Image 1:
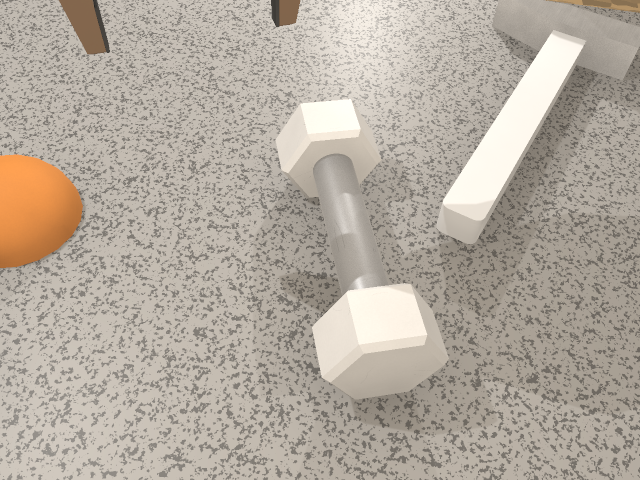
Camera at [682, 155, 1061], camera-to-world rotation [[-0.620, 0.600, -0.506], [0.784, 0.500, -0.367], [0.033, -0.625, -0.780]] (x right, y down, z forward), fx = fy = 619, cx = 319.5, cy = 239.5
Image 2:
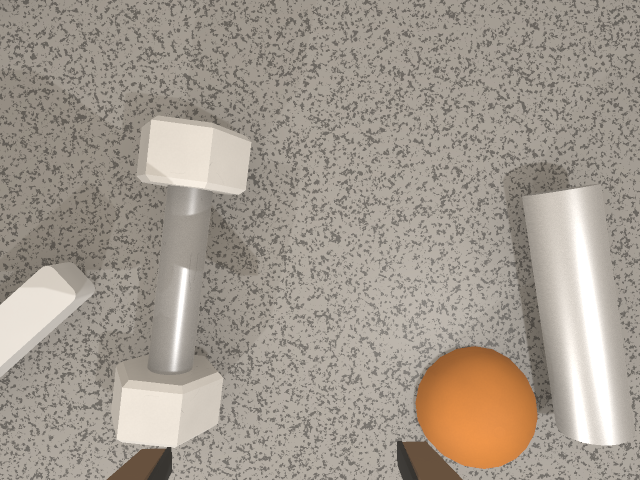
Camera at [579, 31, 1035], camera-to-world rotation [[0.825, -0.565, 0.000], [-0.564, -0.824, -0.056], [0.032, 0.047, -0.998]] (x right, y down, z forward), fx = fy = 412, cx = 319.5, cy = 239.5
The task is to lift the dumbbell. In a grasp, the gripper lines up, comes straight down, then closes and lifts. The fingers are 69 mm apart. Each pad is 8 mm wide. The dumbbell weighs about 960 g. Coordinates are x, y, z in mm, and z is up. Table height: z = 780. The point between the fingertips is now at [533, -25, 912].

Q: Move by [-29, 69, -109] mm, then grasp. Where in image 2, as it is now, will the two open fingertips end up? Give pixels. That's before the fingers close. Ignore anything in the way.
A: [120, 278] and [244, 276]

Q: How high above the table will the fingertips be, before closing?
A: 23 mm

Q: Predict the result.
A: It's held firmly, and lifts cleanly.

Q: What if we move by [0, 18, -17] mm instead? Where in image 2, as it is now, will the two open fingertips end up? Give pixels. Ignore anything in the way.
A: [158, 388] and [357, 383]
